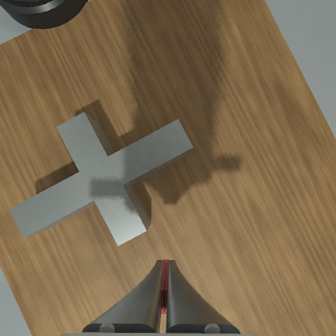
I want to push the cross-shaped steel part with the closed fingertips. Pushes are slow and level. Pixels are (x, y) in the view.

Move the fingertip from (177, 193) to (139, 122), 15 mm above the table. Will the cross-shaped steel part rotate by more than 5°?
Yes.
